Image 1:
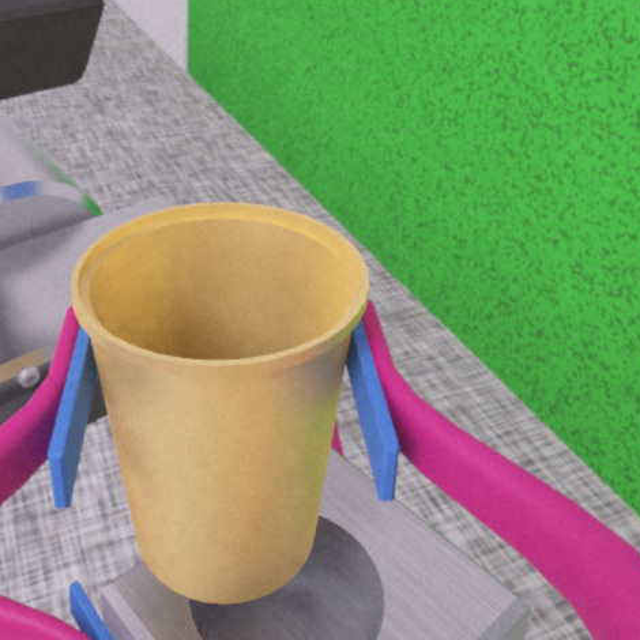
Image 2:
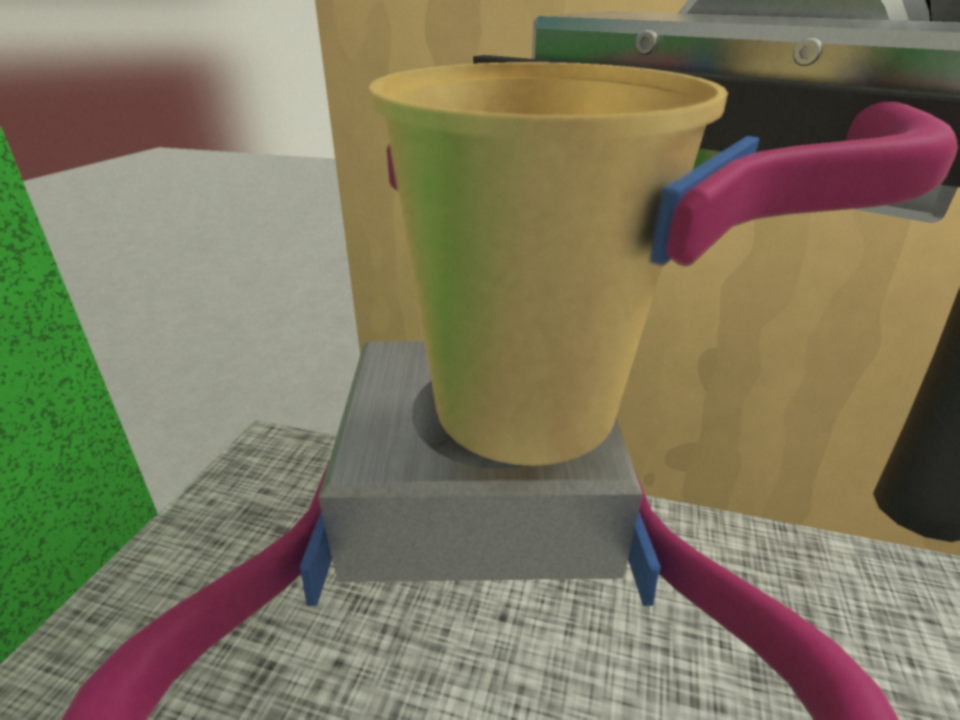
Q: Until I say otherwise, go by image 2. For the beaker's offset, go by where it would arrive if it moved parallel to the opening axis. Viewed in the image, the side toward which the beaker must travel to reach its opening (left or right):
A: Left

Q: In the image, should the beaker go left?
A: Yes

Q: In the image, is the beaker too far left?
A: No

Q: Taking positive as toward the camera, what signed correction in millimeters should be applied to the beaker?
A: -10.4 mm

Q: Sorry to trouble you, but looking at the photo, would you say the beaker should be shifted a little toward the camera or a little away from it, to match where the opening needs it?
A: away

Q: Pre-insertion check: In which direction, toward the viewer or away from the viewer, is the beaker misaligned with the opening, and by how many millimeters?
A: Toward the viewer, 10.4 mm
